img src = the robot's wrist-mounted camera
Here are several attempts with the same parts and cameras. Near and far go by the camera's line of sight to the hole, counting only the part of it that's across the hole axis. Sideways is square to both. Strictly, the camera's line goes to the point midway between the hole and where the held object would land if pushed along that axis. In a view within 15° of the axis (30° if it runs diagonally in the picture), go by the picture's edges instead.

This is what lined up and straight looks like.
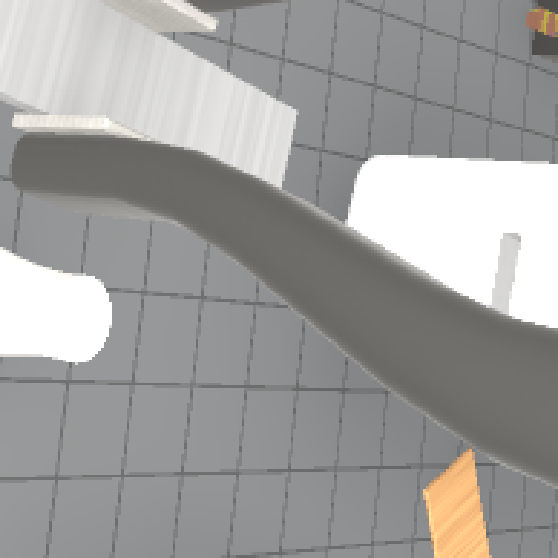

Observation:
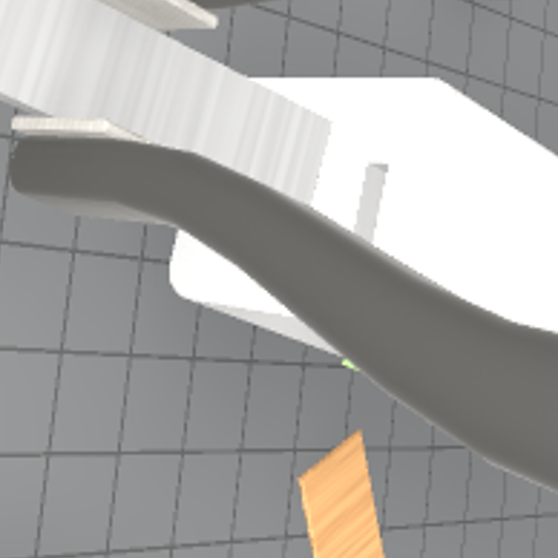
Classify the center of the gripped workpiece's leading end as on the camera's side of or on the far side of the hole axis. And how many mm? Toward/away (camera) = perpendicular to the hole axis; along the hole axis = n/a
Far side, 1.9 mm

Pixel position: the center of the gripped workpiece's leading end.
x=311, y=176

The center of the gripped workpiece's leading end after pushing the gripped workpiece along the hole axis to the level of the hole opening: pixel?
x=359, y=200

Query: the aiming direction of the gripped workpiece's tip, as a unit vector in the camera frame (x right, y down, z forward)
[0.80, 0.38, 0.47]

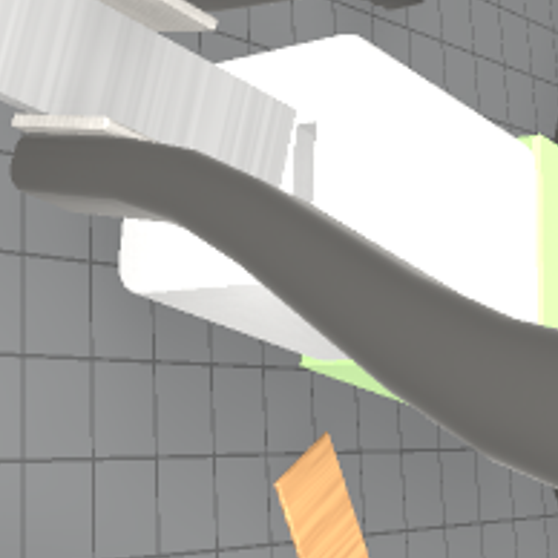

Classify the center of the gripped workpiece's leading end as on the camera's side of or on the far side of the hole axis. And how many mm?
Far side, 0.1 mm

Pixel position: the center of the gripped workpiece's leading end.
x=277, y=162

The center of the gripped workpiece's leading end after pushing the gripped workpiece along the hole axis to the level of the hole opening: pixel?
x=299, y=174

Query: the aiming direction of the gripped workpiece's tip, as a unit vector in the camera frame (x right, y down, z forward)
[0.69, 0.33, 0.64]

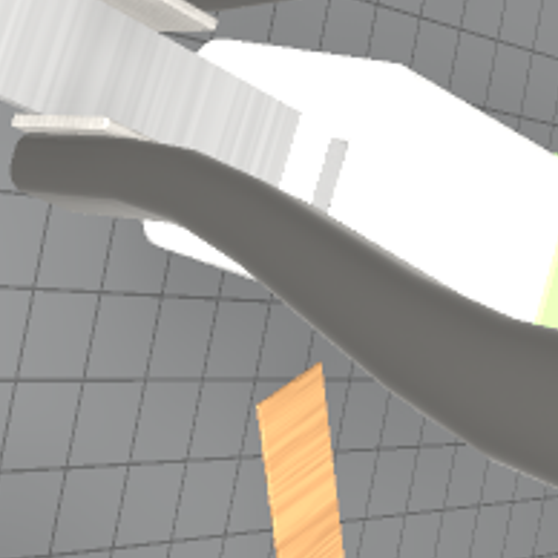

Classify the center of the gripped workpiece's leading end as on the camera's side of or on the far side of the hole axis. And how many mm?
Camera's side, 2.6 mm

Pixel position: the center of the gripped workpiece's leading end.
x=278, y=164

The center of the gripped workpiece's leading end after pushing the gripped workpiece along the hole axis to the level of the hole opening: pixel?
x=336, y=190

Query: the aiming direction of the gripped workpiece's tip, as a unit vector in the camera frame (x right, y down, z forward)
[0.69, 0.34, 0.64]

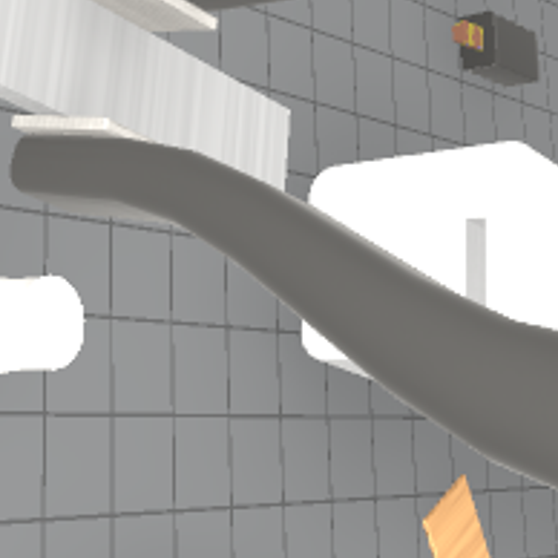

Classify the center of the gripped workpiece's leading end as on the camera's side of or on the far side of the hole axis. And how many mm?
Far side, 0.1 mm

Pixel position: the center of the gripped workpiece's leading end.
x=278, y=164

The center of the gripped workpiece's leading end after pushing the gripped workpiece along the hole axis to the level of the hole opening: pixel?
x=472, y=263

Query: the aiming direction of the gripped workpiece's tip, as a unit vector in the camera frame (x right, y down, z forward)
[0.69, 0.34, 0.64]

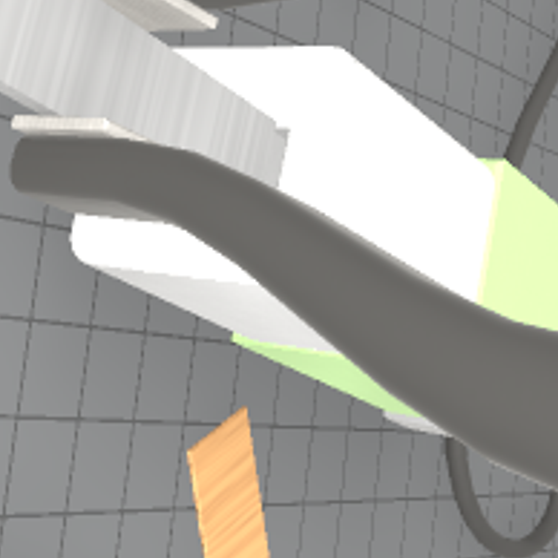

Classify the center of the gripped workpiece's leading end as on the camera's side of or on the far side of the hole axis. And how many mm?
Far side, 0.1 mm

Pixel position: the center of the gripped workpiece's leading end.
x=257, y=173

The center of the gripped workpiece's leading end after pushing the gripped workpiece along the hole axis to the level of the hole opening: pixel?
x=265, y=178

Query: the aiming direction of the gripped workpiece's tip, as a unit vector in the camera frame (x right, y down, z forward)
[0.62, 0.37, 0.70]

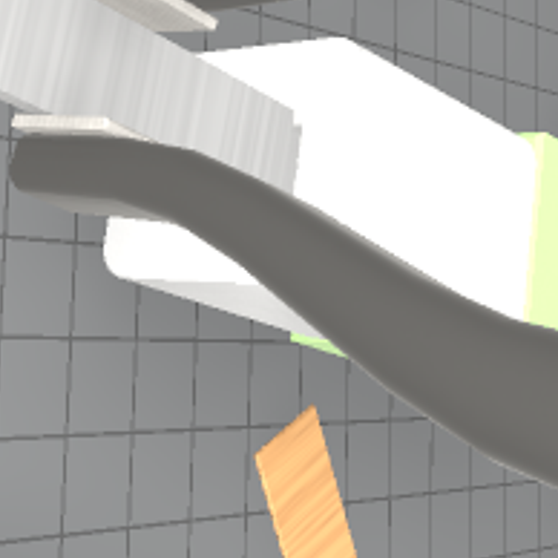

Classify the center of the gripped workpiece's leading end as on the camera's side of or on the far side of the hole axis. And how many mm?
Camera's side, 0.9 mm

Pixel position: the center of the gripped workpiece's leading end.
x=278, y=164

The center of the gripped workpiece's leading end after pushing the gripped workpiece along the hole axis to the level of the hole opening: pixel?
x=291, y=170

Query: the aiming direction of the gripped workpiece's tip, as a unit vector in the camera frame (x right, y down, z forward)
[0.69, 0.34, 0.64]

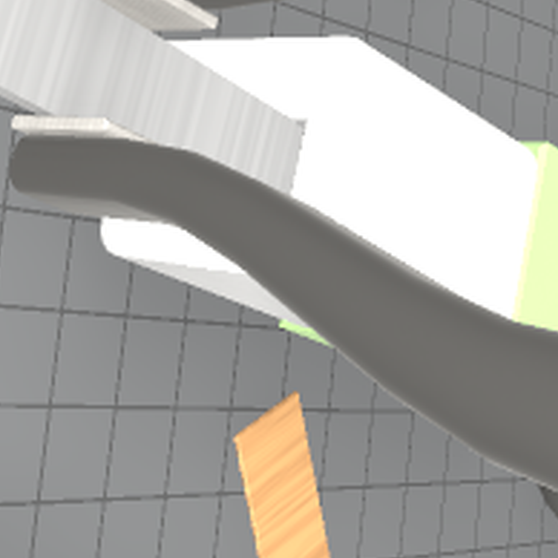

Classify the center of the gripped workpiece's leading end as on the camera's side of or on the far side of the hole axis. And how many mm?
Camera's side, 2.3 mm

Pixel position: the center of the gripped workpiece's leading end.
x=274, y=173

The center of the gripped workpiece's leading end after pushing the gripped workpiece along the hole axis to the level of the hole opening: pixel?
x=291, y=182

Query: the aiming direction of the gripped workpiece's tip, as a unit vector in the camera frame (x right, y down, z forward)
[0.68, 0.37, 0.63]
